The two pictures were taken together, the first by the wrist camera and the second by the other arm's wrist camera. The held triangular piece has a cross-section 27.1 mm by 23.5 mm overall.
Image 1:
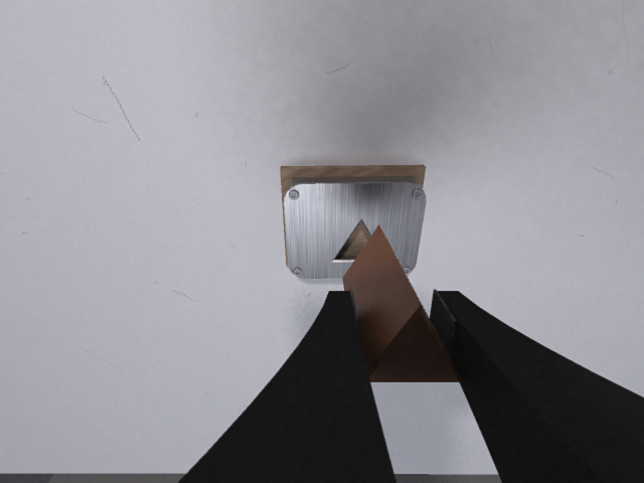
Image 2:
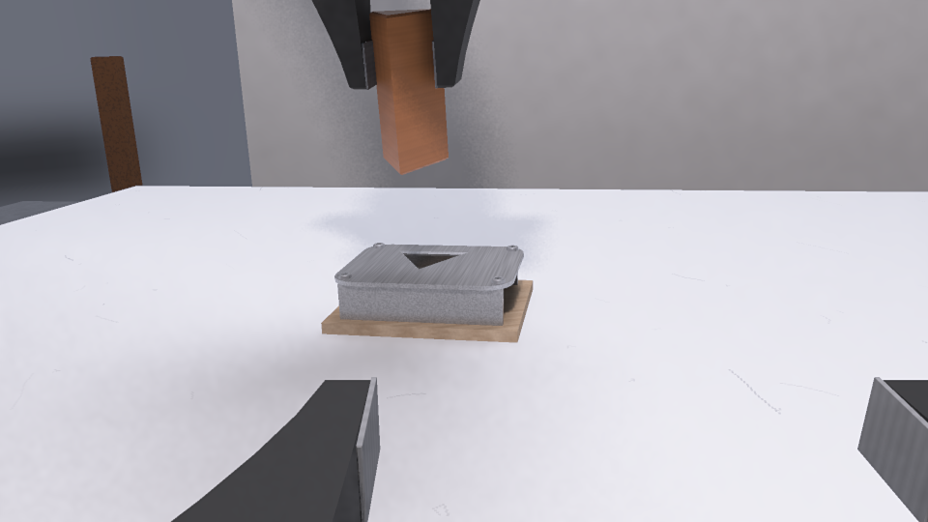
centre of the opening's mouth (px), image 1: [359, 248]
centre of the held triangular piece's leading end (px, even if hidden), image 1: [376, 259]
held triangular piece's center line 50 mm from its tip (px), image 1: [407, 341]
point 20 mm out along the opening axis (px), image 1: [364, 268]
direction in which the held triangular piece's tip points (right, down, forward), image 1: [0.00, -0.36, 0.93]
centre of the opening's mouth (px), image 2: [428, 257]
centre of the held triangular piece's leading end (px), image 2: [410, 164]
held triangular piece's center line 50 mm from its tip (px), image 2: [400, 32]
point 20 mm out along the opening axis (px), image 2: [426, 212]
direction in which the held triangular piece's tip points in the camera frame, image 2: [0.05, 0.92, 0.39]
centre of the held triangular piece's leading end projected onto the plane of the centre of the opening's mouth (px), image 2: [416, 270]
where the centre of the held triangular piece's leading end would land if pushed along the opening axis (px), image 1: [362, 214]
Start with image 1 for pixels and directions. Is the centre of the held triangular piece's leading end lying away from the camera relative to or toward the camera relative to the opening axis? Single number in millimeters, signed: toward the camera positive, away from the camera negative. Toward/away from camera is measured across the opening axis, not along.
19.8
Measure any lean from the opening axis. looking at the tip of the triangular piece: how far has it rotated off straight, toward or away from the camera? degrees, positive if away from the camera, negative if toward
+7°
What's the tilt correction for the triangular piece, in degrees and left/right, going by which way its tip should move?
2° right
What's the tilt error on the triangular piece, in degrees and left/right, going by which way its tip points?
2° left
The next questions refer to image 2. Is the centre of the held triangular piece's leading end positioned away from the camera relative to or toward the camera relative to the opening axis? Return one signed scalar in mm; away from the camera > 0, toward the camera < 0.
-19.9
